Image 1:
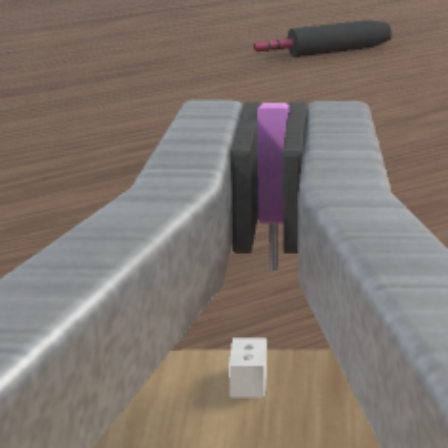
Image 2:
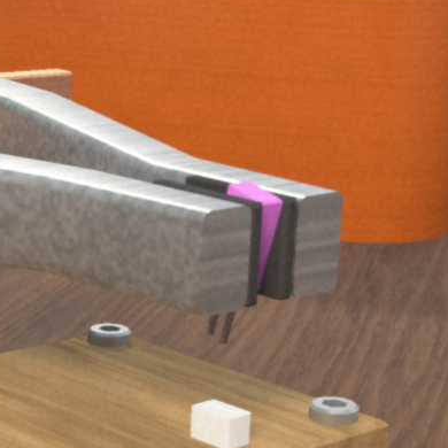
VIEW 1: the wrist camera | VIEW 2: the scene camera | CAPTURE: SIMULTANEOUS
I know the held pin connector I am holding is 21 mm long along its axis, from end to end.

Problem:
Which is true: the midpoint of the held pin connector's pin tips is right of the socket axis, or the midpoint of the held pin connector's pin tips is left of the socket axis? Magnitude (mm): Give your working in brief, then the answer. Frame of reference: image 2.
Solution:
Tip at (216, 337), socket at (221, 409)
Gap along the axis ≈ 10.9 mm
Pushed straight in, it lands at (212, 417)
Its miss has a component of 8.4 px left
Scale that way ≈ 7.63 px/mm
Offset = 8.4 / 7.63 = 1.1 mm
Answer: left, 1.1 mm
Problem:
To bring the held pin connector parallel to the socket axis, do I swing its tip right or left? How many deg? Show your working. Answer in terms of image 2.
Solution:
Tip at (216, 337)
20 mm back along its center line: (255, 196)
If it were straight, that would be at (224, 184)
The difference has a component of 30.8 px right
At about 8.09 px/mm, that's 30.8 / 8.09 = 3.8 mm
Its rear end leans asin(3.8 / 20) = 11° that way, so its tip points left
Answer: right, 11°
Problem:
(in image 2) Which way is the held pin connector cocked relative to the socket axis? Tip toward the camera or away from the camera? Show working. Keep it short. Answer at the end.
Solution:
If it were straight, the held pin connector would be seen about 74° from end-on
It's seen about 64° from end-on
Its rear end leans 74 - 64 = 10° toward the camera, so its tip points away from the camera
Answer: away
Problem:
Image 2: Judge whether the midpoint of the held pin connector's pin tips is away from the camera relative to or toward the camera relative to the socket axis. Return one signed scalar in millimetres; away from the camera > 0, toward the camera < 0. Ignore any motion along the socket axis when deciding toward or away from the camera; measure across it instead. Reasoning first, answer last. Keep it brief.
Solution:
Image 2: tip at (216, 337), socket at (221, 409)
Image 1: tip at (274, 268), socket at (248, 351)
Let g be the gap along the axis, d the offset away from image 2's camera, and s the offset to the right in image 2
s ≈ -1.1 mm
In image 2 it looks 9.2 mm out along the axis: 0.95 g + 0.32 d = 9.2
In image 1 it looks 3.5 mm across the axis (right is positive): -0.77 d - 0.64 s = 3.5
Solving: g = 10.9 mm, d = -3.6 mm
Answer: -3.6
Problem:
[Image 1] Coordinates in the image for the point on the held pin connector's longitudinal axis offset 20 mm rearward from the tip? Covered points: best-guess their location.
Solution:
(273, 110)
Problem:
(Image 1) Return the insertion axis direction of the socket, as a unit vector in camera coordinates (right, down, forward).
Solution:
[0.00, 0.96, 0.26]
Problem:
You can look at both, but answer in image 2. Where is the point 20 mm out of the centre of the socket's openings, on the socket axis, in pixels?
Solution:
(229, 262)
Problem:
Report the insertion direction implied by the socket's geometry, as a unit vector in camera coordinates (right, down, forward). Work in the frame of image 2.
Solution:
[-0.02, 0.96, 0.27]
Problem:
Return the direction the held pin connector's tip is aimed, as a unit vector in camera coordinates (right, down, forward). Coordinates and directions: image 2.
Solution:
[-0.19, 0.87, 0.45]
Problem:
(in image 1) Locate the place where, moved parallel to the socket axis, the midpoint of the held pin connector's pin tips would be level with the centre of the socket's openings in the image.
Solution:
(275, 345)
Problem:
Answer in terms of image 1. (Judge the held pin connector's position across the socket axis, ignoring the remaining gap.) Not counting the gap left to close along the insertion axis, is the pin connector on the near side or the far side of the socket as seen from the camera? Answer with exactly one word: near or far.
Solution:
far
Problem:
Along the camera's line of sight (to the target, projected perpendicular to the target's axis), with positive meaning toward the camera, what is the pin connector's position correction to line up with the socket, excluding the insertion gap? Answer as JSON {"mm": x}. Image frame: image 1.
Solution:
{"mm": 1.5}
